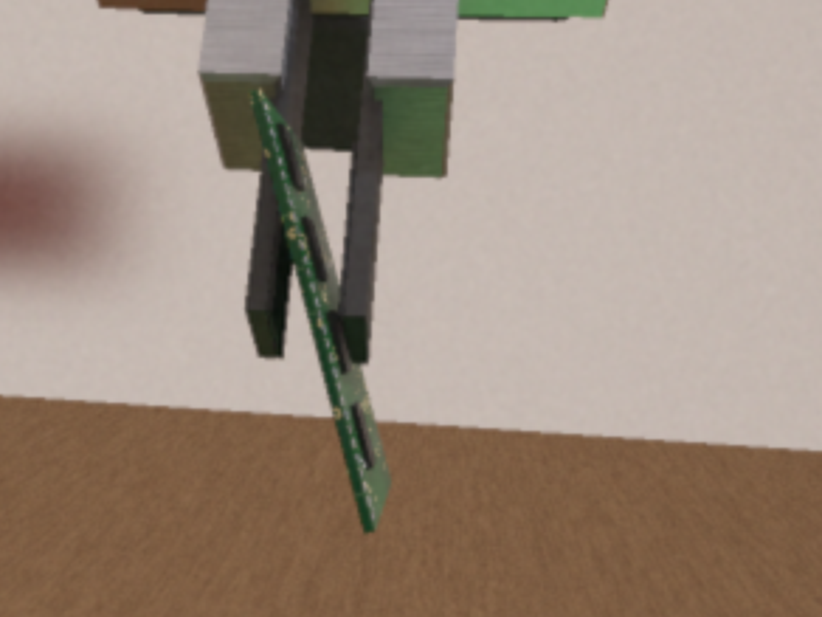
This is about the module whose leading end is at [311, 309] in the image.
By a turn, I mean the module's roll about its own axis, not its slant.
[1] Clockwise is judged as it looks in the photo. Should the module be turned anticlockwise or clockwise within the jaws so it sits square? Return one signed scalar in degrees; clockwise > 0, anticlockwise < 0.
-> 18

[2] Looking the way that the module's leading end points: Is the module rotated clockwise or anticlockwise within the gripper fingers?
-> Clockwise

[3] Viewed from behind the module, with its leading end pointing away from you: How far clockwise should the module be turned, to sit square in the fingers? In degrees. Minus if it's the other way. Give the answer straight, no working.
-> -18
